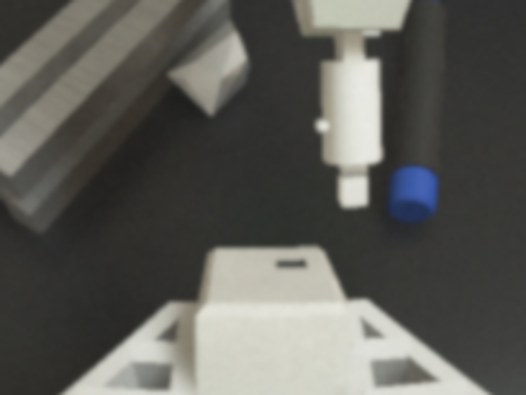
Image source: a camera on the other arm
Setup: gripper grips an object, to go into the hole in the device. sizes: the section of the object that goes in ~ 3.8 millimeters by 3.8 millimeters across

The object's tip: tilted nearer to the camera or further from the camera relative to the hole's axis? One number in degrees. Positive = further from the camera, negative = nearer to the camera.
2.6

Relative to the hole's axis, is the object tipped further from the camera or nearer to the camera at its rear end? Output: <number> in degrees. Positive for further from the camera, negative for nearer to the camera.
-2.6

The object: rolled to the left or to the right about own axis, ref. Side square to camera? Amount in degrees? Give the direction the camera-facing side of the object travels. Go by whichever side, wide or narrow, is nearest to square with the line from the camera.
Hard to tell from this view: probably between 16.0 degrees left and 33.0 degrees right. I'd look again from closer, or from another side.

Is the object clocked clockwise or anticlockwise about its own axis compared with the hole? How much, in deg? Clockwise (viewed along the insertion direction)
Hard to tell from this view: probably between 40.0 degrees clockwise and 9.0 degrees anticlockwise. A closer look or another angle would help.

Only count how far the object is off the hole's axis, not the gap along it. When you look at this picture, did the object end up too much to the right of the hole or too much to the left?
right

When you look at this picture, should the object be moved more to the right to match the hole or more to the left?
left

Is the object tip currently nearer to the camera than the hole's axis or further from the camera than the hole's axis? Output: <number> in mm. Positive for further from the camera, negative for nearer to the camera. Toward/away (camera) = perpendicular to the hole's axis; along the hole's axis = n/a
4.8

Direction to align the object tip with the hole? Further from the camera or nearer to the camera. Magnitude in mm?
Nearer, 4.8 mm

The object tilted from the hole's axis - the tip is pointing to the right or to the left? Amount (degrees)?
Right, 1.5 degrees
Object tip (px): [352, 203]
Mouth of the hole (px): [291, 264]
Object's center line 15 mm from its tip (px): [351, 108]
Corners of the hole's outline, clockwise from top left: [276, 260], [304, 259], [307, 267], [277, 268]
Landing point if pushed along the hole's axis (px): [351, 255]
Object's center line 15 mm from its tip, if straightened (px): [353, 107]
